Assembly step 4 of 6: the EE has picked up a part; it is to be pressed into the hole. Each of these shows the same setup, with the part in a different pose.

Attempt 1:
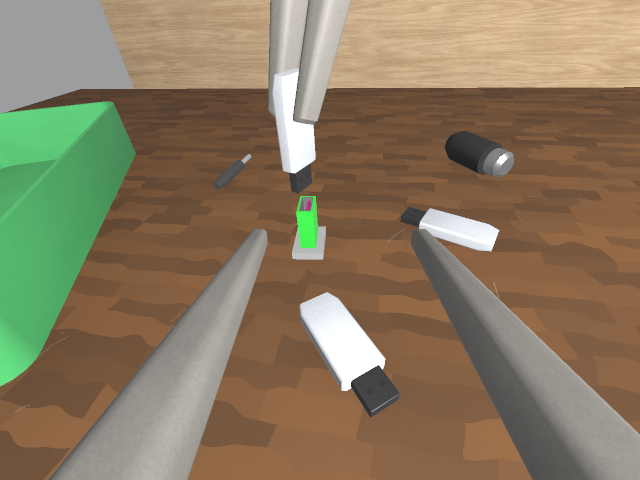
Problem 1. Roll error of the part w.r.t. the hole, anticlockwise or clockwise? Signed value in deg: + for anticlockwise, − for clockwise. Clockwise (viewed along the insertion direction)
-29
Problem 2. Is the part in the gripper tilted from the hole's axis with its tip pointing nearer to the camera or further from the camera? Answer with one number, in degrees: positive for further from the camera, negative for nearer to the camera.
0
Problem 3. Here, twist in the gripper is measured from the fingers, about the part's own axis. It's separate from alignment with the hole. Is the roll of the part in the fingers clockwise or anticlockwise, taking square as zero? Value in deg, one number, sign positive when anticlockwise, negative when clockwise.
9
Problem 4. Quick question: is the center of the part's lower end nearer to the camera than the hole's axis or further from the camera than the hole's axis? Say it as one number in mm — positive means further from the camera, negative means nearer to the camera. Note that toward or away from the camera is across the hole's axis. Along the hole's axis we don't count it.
1.6
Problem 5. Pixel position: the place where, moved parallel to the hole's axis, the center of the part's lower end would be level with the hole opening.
[303, 202]
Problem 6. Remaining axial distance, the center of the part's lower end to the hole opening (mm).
8.8 mm

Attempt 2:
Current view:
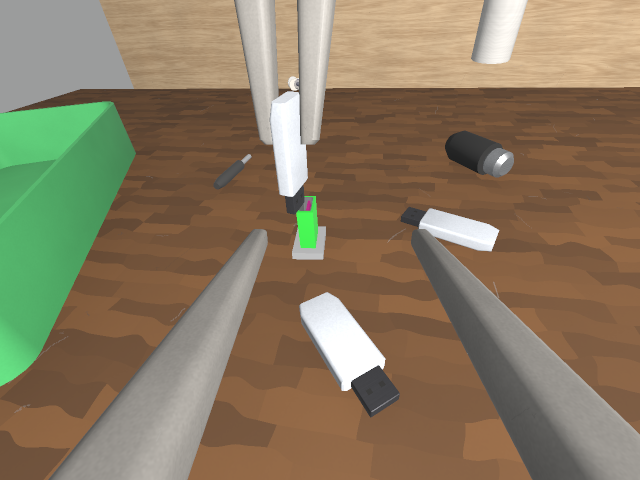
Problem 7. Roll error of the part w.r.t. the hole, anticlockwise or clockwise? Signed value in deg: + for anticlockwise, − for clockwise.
-16
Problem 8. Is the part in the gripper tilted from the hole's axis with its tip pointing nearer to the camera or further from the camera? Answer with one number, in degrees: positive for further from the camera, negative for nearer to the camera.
3
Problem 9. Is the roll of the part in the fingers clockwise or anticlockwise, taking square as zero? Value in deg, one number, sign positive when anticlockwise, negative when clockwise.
-14
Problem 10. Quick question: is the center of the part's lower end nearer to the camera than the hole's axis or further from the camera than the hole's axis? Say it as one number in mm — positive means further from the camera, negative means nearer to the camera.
-5.6
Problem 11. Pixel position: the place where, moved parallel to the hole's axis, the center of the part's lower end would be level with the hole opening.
[296, 210]
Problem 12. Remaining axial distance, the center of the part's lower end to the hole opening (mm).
2.0 mm

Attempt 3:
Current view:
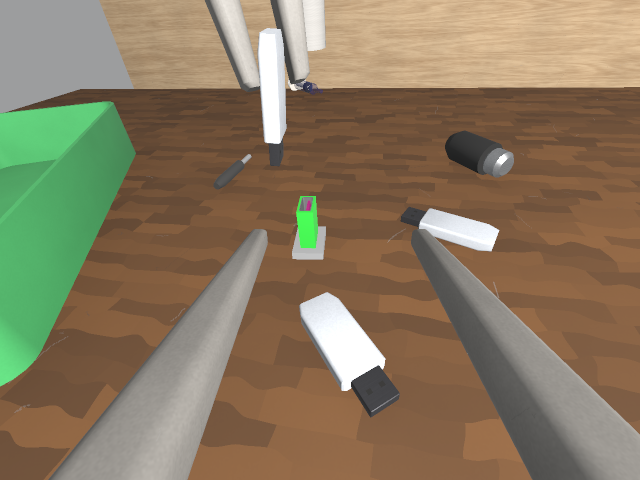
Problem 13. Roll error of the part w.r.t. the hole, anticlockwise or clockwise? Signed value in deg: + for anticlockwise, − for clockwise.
1
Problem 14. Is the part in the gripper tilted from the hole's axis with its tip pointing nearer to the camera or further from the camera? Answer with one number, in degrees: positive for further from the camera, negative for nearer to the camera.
3
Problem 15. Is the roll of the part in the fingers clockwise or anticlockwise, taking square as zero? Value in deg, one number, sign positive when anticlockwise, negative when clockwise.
-31
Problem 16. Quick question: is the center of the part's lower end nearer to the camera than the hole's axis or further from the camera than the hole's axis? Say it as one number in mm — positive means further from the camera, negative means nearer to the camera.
5.0
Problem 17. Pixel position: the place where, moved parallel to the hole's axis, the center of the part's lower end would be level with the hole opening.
[283, 201]
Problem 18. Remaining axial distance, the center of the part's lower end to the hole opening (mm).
22.8 mm

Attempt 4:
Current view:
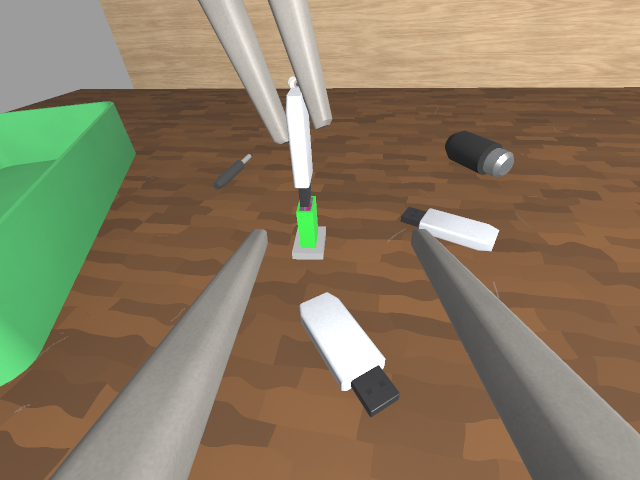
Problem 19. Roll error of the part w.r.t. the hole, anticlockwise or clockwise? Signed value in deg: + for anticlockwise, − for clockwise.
0
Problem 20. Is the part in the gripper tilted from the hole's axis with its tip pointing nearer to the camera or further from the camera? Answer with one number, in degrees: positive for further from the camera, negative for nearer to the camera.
0
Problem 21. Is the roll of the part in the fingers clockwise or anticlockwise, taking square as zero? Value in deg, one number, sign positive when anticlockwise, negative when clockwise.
7
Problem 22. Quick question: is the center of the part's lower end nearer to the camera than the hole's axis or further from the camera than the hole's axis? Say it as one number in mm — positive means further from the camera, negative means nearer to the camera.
0.1
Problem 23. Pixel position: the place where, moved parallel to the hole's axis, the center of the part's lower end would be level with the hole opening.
[306, 203]
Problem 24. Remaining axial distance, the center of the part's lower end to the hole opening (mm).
1.9 mm

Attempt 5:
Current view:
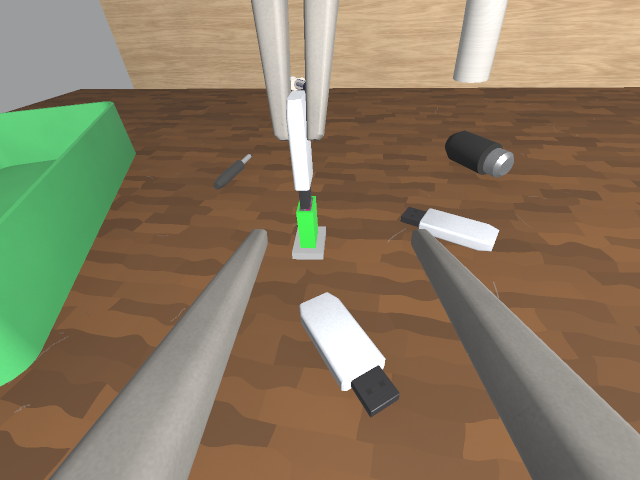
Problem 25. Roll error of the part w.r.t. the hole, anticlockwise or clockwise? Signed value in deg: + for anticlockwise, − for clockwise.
0
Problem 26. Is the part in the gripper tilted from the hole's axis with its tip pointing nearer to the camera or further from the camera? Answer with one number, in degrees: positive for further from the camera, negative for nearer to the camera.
0
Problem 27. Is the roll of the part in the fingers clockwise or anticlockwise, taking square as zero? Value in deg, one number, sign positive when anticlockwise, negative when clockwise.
0
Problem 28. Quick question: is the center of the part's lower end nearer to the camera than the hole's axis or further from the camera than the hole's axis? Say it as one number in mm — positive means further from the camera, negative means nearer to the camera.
0.0
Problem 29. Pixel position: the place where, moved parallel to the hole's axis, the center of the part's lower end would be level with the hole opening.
[306, 203]
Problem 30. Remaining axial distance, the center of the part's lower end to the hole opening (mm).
0.6 mm

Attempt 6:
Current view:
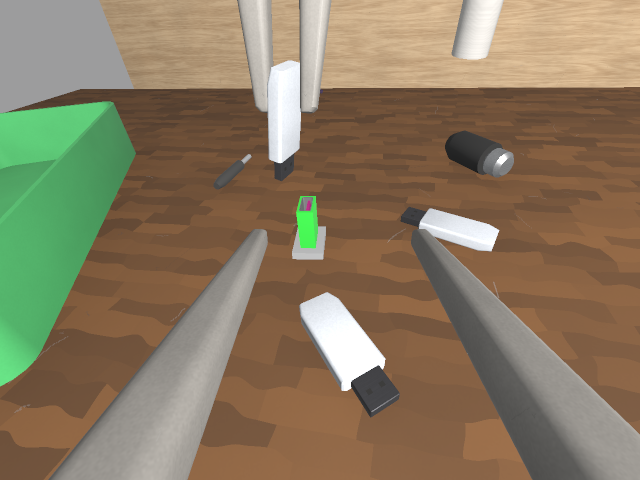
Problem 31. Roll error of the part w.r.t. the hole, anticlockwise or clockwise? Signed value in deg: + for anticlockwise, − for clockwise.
-22
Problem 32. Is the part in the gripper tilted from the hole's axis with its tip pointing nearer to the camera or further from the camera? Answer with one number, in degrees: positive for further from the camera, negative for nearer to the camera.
8
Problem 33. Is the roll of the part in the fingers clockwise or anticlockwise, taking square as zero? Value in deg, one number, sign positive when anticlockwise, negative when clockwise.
-23
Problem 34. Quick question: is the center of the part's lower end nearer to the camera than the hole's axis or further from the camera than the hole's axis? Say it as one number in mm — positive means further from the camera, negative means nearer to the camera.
12.1
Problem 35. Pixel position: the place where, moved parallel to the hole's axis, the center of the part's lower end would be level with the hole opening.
[286, 194]
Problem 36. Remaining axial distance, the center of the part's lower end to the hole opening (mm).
11.5 mm
